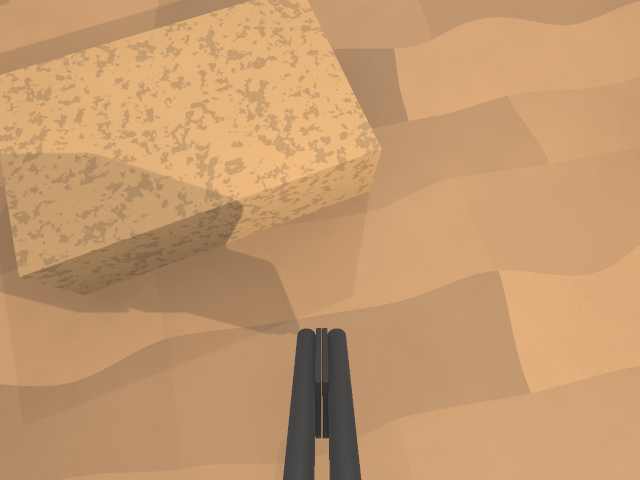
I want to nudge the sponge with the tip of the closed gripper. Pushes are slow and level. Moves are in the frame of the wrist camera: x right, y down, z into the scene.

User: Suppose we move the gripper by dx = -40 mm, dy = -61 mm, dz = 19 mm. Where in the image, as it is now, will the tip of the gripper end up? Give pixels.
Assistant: (193, 143)

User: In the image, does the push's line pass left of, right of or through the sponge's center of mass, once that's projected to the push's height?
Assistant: Through it

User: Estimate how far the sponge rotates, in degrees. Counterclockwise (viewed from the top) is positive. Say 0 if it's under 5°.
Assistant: 0
